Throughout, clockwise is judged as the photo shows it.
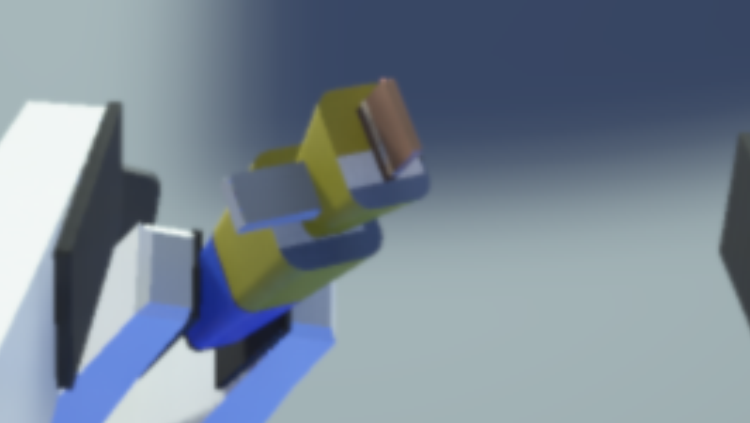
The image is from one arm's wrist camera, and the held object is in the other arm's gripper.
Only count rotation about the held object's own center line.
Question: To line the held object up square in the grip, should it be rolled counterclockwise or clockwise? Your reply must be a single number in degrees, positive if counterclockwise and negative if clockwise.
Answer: -21
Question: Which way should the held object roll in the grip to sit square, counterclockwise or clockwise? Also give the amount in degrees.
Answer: clockwise, 21 degrees
